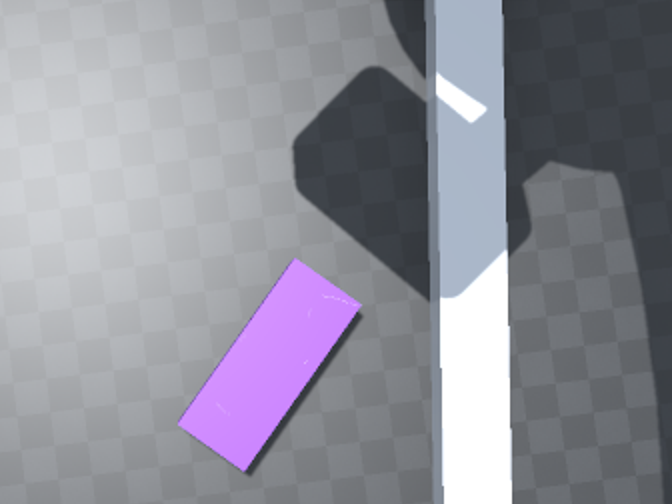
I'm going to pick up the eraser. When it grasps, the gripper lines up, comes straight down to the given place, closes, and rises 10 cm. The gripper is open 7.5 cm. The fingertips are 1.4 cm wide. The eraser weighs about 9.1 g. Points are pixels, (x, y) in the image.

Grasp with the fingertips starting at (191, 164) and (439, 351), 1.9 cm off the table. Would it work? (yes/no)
no
